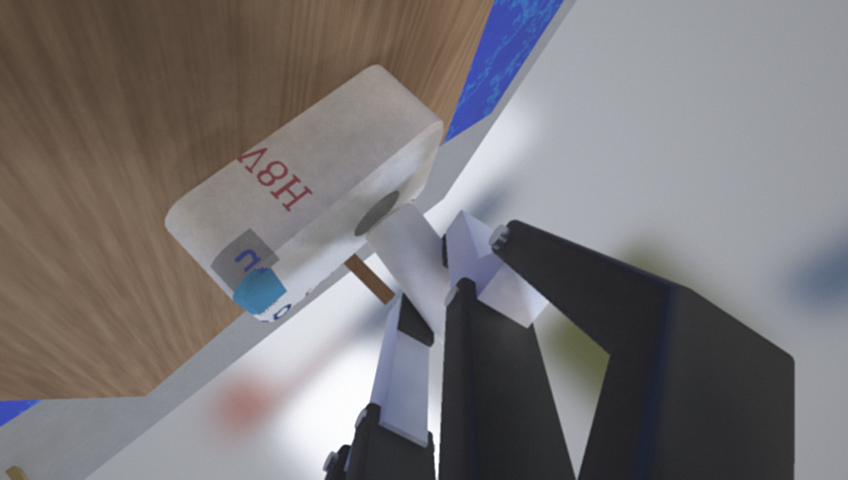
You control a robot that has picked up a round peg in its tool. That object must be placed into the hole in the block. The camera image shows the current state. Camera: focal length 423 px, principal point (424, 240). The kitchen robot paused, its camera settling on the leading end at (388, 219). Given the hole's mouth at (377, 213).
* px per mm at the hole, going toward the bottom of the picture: 3.2
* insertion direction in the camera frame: [-0.71, -0.69, 0.13]
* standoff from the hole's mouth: 3.6 mm
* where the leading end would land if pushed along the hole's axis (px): (380, 212)
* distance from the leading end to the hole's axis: 1.8 mm
